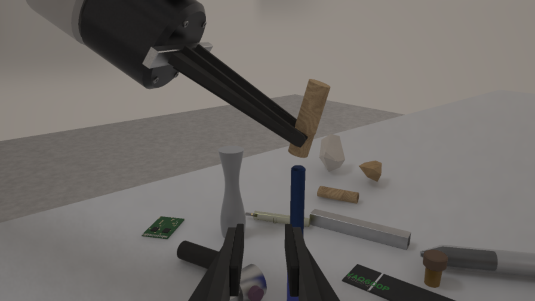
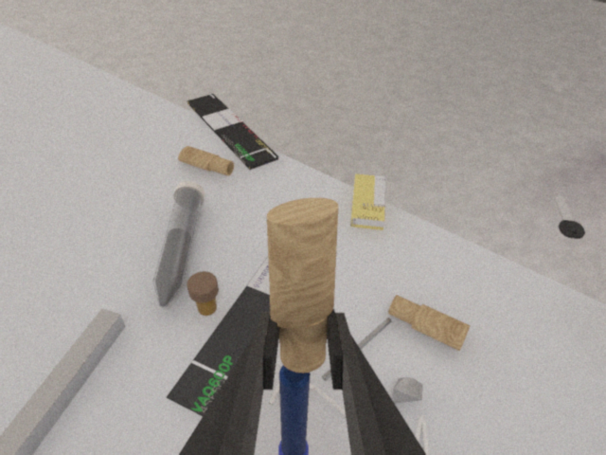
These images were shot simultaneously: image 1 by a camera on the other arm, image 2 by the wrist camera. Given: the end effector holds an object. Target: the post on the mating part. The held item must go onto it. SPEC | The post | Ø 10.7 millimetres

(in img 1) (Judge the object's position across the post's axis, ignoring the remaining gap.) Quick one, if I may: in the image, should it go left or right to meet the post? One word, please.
right
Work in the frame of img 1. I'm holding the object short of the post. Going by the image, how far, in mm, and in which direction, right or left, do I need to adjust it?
1 mm, right
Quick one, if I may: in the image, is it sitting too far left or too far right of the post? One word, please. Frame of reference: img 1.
left
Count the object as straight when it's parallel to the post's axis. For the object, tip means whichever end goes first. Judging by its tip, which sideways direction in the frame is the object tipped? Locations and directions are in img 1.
Left
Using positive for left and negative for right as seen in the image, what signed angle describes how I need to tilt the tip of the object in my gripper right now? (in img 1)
-15°
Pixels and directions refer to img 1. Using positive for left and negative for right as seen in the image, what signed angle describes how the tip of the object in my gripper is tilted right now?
15°
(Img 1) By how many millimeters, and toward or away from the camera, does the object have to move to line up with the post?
3 mm away from the camera.
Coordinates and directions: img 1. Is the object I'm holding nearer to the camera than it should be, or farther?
It's nearer than it should be.
